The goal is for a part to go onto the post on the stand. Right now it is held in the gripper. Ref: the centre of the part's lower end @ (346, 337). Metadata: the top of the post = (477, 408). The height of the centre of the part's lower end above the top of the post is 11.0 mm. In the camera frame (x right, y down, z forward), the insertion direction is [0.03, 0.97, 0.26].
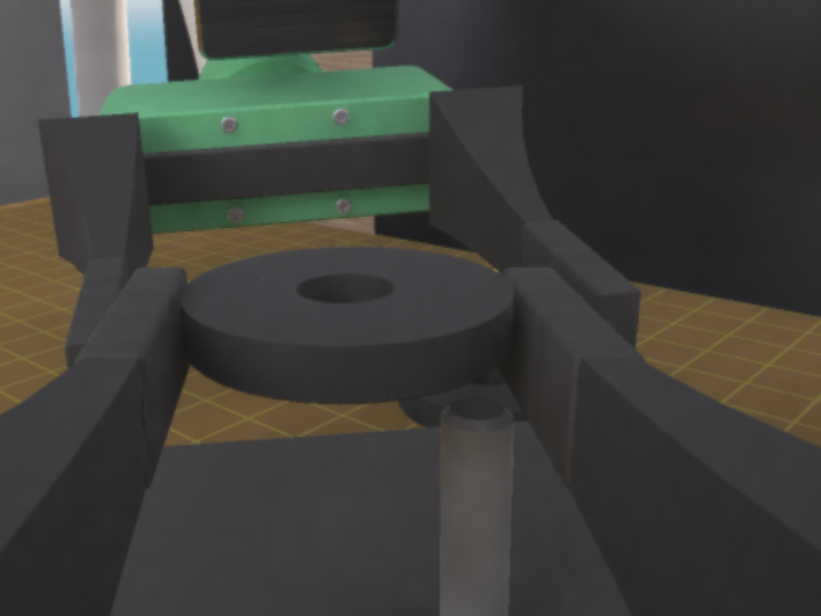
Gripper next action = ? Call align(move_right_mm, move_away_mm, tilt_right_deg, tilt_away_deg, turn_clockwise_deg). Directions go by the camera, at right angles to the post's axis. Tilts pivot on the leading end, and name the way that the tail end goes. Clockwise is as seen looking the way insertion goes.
align(19.8, -0.8, 0, 0, 0)
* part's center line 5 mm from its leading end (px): (345, 306)
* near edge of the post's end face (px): (479, 420)
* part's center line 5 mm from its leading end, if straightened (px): (345, 306)
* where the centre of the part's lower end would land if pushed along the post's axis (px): (347, 403)
